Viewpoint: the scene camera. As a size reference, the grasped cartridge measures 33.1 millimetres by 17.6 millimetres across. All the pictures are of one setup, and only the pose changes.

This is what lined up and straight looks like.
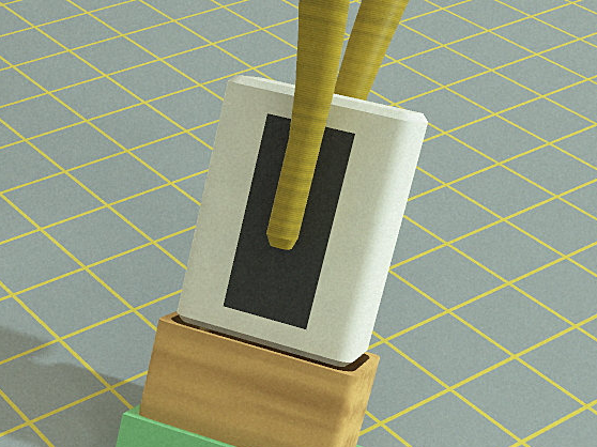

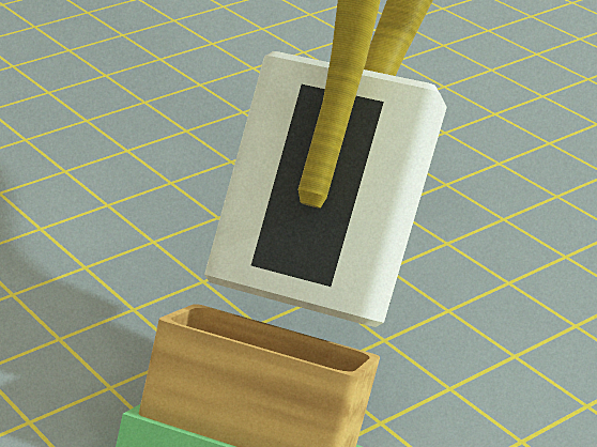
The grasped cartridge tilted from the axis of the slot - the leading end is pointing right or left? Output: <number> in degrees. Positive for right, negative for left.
-2
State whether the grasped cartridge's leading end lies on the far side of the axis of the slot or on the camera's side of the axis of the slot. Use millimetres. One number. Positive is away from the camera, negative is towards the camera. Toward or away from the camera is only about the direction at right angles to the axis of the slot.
11.9
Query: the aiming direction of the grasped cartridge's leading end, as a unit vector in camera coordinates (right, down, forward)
[-0.26, 0.96, 0.11]
